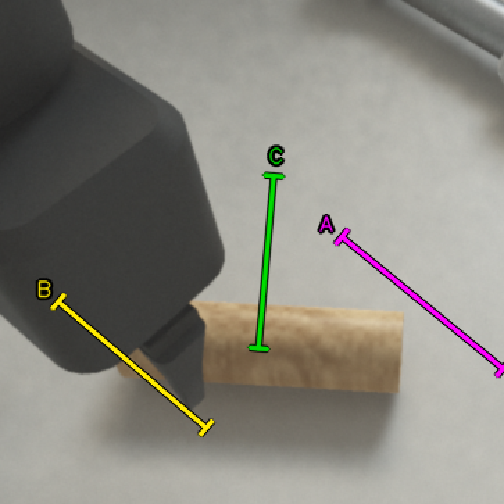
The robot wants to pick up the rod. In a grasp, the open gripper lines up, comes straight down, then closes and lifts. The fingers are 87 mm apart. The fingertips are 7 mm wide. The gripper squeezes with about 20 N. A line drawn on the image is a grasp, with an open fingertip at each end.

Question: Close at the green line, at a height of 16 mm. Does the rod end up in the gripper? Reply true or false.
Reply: false
